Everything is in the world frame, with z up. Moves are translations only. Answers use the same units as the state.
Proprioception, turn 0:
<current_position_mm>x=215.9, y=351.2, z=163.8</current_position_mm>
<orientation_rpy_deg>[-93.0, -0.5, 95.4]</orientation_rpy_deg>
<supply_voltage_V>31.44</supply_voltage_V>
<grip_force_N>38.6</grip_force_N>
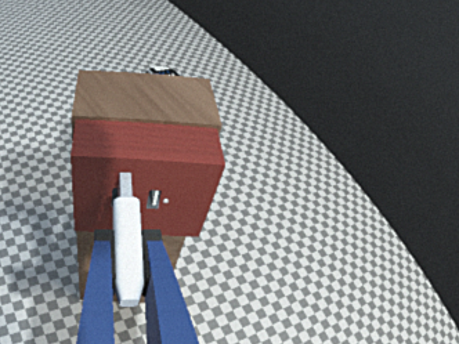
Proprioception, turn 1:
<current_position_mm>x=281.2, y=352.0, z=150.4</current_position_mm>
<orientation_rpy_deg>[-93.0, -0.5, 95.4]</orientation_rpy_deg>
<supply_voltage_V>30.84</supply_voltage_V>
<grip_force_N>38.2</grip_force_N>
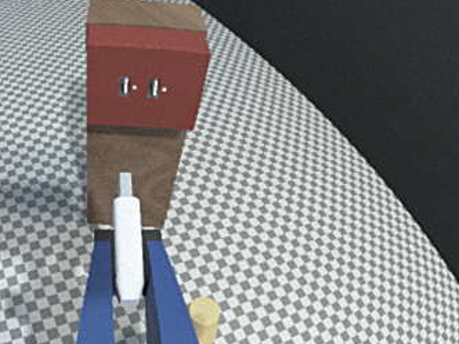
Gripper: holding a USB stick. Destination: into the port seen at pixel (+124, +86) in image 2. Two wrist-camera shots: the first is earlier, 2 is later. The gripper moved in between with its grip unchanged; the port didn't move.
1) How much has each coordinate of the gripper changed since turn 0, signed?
x=65.3, y=0.8, z=-13.4
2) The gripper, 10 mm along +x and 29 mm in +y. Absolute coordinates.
x=291.2, y=381.0, z=150.4
